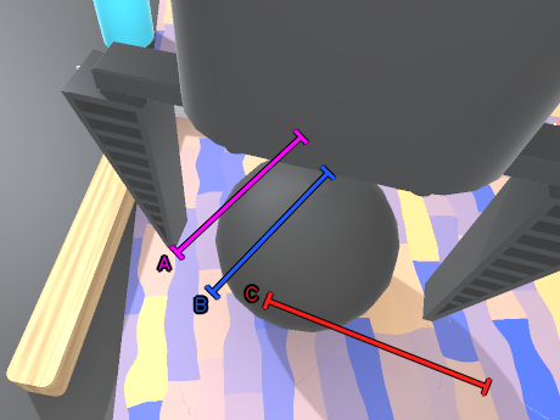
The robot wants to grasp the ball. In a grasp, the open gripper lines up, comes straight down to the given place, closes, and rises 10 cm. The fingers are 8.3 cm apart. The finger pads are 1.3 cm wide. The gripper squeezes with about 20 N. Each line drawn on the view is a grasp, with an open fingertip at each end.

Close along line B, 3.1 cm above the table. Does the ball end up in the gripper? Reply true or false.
true
